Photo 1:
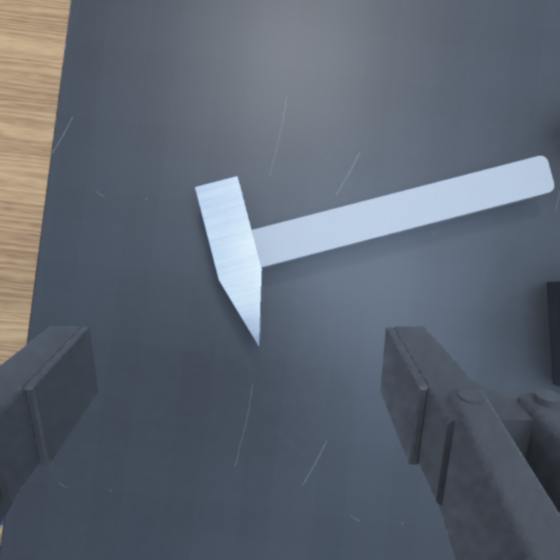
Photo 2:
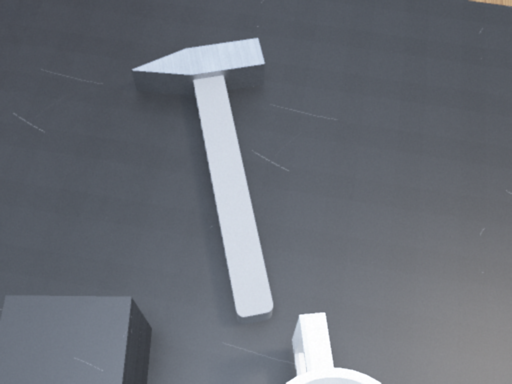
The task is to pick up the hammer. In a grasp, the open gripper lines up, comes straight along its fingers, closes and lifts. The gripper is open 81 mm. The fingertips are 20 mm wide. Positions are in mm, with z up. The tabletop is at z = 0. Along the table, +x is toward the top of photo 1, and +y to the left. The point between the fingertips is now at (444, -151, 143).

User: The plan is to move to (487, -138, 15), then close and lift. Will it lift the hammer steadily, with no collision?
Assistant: No

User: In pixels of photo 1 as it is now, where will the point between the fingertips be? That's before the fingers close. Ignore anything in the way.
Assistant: (234, 247)

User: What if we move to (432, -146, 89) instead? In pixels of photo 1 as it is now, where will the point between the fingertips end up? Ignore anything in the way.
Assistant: (236, 368)

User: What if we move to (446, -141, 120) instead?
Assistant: (214, 341)
